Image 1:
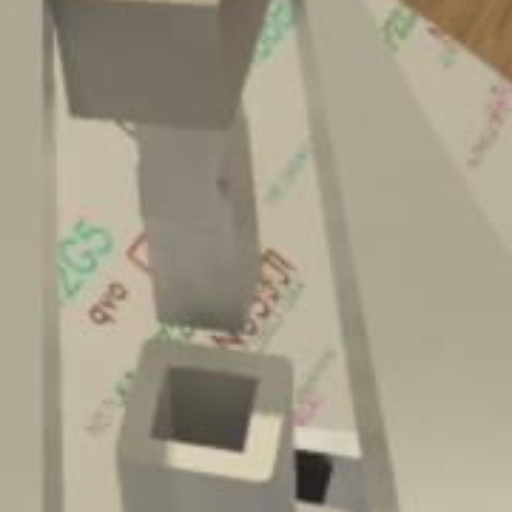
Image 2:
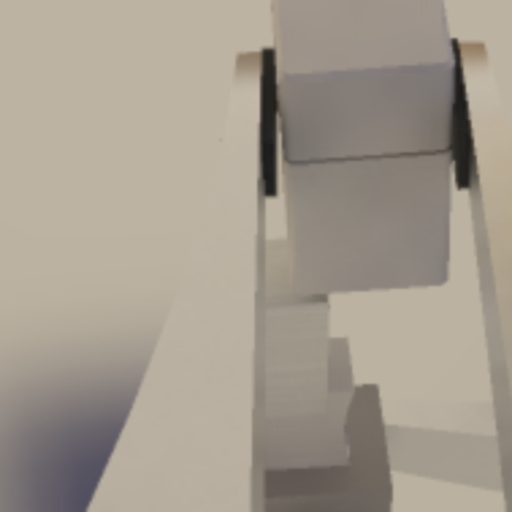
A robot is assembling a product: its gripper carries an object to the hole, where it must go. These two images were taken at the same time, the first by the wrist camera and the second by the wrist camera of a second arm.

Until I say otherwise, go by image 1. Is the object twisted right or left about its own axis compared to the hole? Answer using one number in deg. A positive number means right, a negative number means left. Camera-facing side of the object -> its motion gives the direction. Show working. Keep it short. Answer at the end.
Across its tip, its midline runs from (169, 293) to (252, 303)
Matched to the hole, that would run from (169, 294) to (252, 302)
So it's rolled about 1° left
Final answer: -1
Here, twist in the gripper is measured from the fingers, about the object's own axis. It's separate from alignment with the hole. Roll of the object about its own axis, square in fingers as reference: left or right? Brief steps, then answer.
Across its tip, its midline runs from (169, 293) to (252, 303)
Square in the fingers, that would run from (168, 302) to (252, 295)
So it's rolled about 16° left
Final answer: Left
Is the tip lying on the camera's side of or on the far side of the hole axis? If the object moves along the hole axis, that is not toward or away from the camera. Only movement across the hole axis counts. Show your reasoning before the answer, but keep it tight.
Image 1: tip at (210, 298), hole at (204, 406)
Image 2: tip at (282, 271), hole at (363, 230)
Let g be the gap along the axis, d the offset away from image 1's camera, and s the offset to the right in image 1
s ≈ 1.3 mm
In image 1 it looks 11.2 mm out along the axis: 0.62 g + 0.78 d = 11.2
In image 2 it looks -9.0 mm across the axis (right is positive): -0.99 d - 0.16 s = -9.0
Solving: g = 6.9 mm, d = 8.9 mm
Final answer: Far side
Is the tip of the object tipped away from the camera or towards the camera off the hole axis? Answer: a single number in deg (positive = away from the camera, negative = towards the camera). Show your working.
If it were straight, the object would be seen about 41° from end-on
It's seen about 44° from end-on
Its back end leans 44 - 41 = 3° away from the camera, so its tip points towards the camera
Final answer: -3
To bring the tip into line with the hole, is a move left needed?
Yes
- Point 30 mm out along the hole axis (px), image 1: (191, 207)
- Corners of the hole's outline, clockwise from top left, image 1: (167, 363), (259, 376), (243, 452), (149, 437)
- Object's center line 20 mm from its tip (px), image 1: (193, 158)
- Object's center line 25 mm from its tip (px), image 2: (282, 395)
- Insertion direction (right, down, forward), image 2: [-0.09, -0.70, -0.71]
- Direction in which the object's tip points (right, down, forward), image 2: [-0.05, -0.67, -0.74]
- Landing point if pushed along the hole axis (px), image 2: (279, 231)
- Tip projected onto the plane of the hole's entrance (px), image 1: (213, 340)
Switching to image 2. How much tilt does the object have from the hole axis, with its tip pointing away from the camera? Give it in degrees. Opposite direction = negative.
-3
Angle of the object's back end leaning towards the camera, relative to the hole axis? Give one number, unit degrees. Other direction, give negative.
-3
